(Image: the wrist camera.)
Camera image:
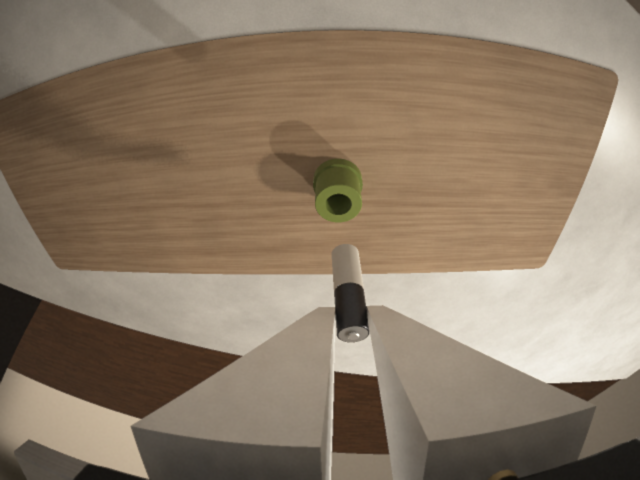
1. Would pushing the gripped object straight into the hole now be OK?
No. Tilt the gripped object's back end 2.6° to the left, pivoting on its tip. Shift the gripped object 2.6 mm to the left and 5.2 mm further from the camera. Then guide it straight in.
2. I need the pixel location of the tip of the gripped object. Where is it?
[344, 253]
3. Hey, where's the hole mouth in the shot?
[338, 204]
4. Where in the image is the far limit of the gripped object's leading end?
[345, 262]
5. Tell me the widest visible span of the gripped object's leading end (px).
27 px
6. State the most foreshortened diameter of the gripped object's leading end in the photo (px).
19 px
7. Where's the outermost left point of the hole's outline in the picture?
[325, 205]
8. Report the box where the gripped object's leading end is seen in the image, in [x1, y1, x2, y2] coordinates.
[331, 243, 358, 262]
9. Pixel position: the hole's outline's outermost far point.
[339, 215]
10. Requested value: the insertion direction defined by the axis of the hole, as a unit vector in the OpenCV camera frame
[0.02, -0.67, 0.74]
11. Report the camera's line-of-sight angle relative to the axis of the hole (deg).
36.5°
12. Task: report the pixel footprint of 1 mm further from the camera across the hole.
1.2
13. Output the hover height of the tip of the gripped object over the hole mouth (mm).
50.1 mm
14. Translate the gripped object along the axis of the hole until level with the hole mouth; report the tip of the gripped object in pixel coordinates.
[342, 197]
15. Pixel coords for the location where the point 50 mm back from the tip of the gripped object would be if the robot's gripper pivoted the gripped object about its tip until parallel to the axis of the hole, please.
[347, 334]
